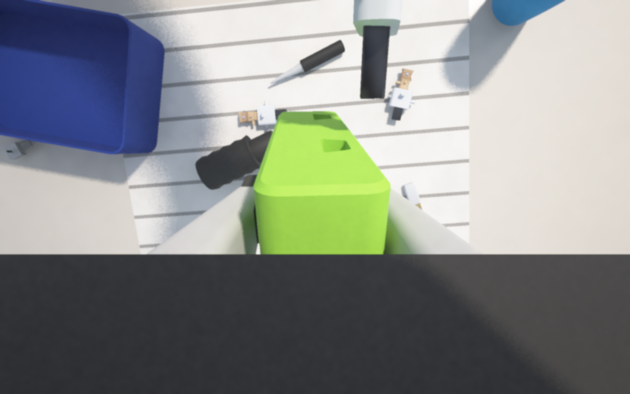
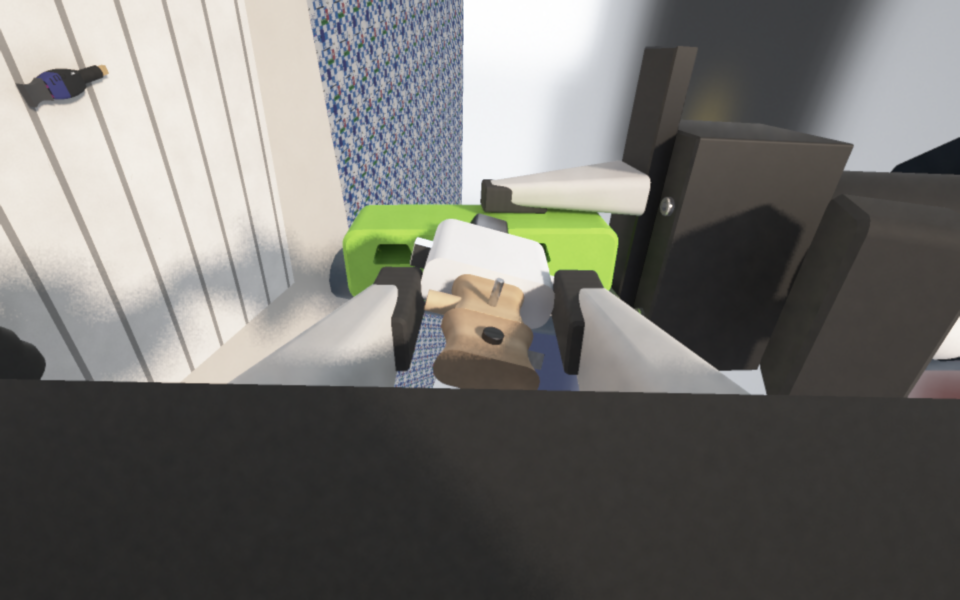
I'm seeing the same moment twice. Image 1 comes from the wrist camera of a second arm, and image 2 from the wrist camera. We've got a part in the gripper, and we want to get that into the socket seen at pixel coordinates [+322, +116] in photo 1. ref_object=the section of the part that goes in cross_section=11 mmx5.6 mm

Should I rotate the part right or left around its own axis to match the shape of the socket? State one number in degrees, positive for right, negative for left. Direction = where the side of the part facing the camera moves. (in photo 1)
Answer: 15
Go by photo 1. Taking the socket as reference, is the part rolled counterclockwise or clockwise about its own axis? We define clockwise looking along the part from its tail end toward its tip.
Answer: clockwise
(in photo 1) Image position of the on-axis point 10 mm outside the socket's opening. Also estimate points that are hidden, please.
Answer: [322, 83]
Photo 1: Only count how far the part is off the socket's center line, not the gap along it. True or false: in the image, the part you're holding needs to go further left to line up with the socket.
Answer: True
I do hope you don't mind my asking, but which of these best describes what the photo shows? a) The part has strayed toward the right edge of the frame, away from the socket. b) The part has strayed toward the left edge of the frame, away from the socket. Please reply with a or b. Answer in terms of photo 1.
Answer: a
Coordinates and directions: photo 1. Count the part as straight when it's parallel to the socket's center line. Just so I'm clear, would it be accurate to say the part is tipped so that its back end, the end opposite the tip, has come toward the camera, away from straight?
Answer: No
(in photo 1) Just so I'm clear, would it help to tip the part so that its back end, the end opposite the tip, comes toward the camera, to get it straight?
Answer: Yes
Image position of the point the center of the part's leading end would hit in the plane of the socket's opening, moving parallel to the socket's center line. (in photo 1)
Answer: [370, 132]
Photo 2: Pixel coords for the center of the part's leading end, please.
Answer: [489, 227]
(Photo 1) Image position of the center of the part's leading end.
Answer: [372, 98]
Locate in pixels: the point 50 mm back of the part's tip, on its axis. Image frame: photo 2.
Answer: [487, 344]
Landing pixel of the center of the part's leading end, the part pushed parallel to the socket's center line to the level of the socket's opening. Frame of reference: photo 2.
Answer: [487, 216]
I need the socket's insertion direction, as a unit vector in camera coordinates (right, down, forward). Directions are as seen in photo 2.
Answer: [-0.04, -0.48, 0.88]
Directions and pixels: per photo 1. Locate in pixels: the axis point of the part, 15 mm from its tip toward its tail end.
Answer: [377, 26]
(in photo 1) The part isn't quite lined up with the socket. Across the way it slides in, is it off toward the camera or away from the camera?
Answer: toward
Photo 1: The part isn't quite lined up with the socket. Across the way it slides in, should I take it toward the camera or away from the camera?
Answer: away
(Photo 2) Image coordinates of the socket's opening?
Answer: [393, 254]
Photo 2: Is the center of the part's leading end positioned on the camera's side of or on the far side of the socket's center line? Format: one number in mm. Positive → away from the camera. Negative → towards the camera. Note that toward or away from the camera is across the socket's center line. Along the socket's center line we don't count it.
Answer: -13.4
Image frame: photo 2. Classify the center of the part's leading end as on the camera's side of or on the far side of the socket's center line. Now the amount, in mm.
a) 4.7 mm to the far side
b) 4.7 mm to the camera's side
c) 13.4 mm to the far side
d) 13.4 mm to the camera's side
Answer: d
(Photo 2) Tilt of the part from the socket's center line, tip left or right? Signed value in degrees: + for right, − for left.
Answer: 4
